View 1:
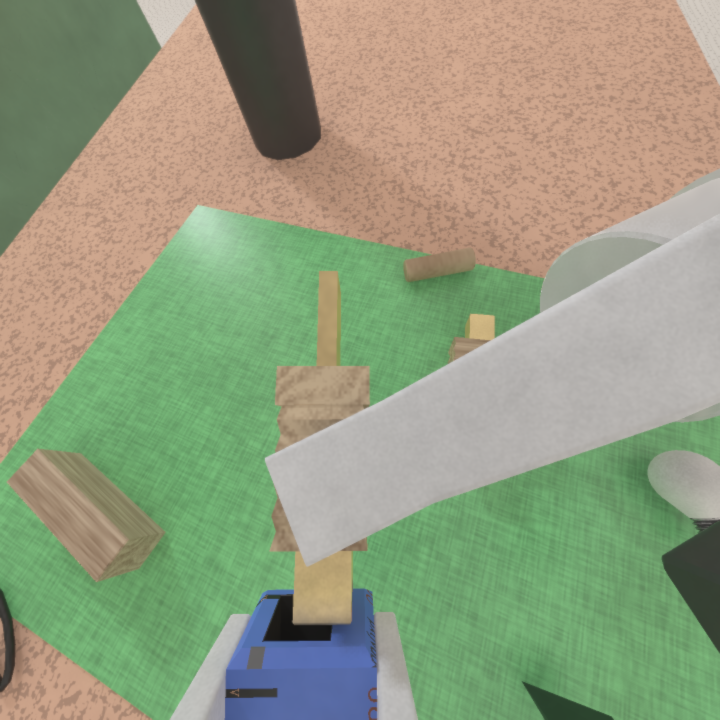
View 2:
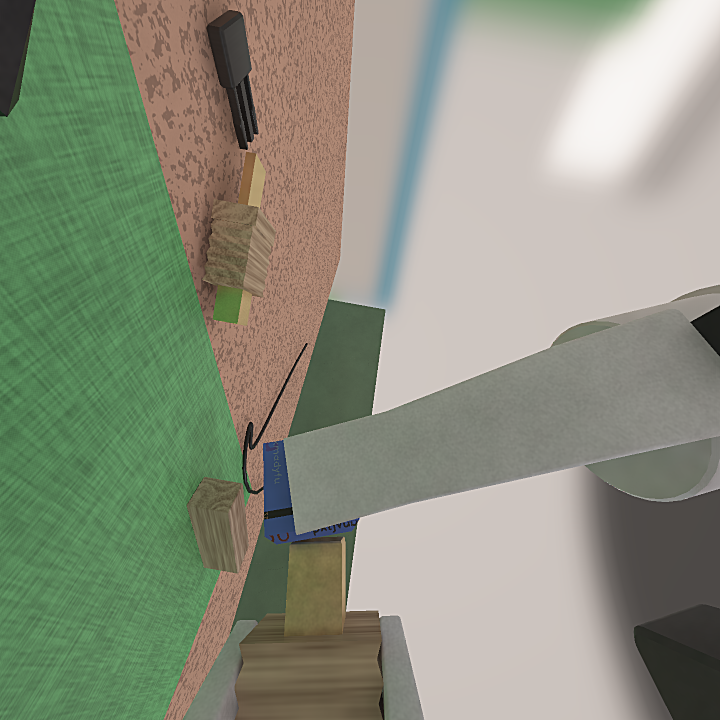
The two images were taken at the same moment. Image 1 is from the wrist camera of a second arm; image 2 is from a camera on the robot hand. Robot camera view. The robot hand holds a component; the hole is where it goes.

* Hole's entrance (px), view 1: [303, 615]
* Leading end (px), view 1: [325, 608]
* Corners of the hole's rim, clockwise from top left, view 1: [280, 595], [335, 594], [329, 639], [263, 640]
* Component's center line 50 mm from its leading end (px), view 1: [328, 408]
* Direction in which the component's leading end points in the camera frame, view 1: [0.00, 0.98, -0.22]
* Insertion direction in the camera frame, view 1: [0.02, 1.00, -0.09]
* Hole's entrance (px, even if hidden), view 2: [323, 532]
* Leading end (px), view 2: [319, 539]
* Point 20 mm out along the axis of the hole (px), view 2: [330, 616]
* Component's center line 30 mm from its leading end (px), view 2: [315, 686]
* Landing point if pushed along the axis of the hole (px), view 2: [319, 534]
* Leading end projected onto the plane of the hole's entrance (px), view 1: [325, 613]

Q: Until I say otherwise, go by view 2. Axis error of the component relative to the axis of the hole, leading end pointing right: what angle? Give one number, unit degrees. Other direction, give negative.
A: 7

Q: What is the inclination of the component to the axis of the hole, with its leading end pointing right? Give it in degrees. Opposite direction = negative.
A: 7

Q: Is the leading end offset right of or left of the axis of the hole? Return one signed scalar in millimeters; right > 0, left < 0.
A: -1.2

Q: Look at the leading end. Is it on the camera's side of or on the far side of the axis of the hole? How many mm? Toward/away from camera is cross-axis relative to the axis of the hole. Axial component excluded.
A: Camera's side, 5.4 mm

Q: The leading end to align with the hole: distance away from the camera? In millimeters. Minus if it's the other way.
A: 5.4
